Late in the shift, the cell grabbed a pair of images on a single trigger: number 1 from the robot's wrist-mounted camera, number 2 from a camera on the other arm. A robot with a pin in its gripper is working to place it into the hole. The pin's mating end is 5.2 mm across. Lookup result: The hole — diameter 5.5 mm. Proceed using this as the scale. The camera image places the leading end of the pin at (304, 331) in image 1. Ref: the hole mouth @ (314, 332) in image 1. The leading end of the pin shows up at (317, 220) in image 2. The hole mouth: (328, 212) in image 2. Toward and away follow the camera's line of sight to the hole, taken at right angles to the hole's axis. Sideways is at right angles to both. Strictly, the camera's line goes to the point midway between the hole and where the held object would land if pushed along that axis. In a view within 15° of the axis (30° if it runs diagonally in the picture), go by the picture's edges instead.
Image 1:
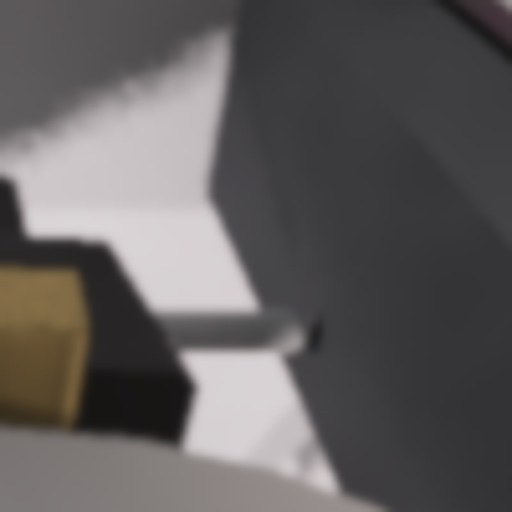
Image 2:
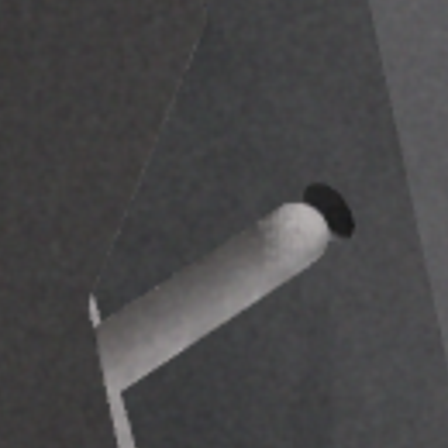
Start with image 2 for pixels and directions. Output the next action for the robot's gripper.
It's lined up and straight, so slide it straight in.
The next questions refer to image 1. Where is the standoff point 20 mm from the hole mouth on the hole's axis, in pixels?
(157, 330)
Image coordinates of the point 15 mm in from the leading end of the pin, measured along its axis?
(187, 330)
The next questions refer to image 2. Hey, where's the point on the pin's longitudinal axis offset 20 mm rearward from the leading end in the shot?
(135, 340)
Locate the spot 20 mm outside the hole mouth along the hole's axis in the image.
(148, 331)
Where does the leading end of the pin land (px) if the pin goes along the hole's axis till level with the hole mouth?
(328, 213)
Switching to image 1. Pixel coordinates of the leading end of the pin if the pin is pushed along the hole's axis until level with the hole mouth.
(313, 331)
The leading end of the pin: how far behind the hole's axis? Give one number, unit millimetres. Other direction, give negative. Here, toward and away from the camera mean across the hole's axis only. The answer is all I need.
0.1
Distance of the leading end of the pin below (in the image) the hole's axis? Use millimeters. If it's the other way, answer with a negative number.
0.0
